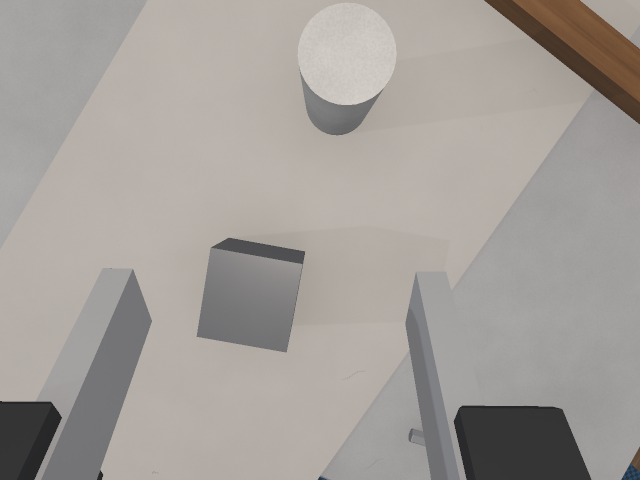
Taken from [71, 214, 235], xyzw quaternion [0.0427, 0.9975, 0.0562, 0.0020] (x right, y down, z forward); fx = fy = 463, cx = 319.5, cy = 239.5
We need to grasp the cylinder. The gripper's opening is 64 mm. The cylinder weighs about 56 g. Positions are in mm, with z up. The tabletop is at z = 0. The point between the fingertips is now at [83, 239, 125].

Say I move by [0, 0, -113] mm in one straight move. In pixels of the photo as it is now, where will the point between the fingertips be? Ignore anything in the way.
[298, 240]

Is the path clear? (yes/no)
no

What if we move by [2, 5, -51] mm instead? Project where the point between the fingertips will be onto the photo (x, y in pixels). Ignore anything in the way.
[285, 274]

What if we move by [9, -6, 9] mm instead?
[230, 278]
